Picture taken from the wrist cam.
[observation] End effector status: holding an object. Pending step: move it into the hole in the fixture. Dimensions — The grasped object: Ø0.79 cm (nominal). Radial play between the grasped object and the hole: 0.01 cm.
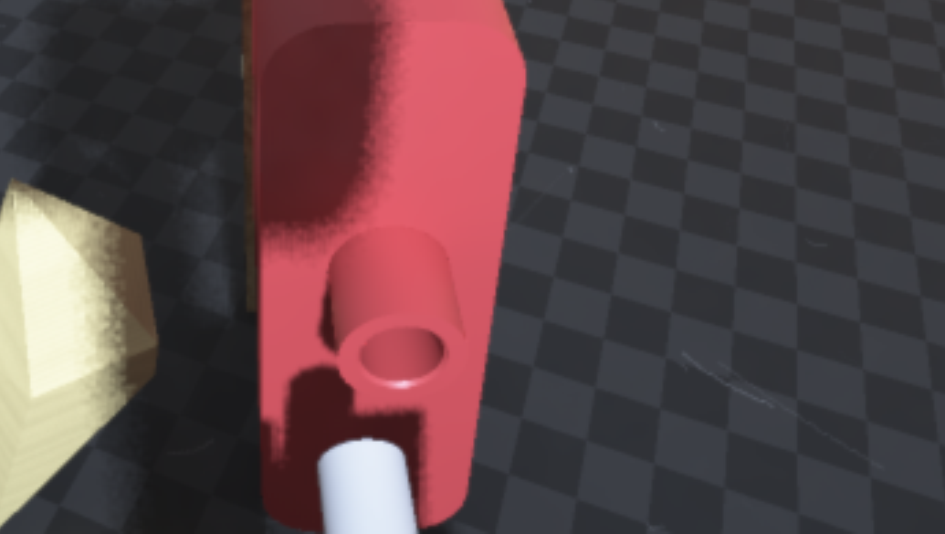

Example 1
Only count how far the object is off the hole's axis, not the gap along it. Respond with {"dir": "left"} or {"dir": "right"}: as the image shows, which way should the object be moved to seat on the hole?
{"dir": "right"}

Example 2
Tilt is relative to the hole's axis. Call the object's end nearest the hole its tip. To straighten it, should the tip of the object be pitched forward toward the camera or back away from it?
The tip should be pitched back away from the camera.

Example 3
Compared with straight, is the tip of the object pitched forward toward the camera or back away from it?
The tip is pitched forward toward the camera.

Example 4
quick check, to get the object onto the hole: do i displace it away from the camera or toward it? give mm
toward the camera, 1.4 mm

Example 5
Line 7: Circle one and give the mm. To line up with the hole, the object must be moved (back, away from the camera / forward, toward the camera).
Forward, toward the camera, 1.4 mm

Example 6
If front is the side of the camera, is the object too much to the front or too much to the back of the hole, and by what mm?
Too much to the back, 1.4 mm.
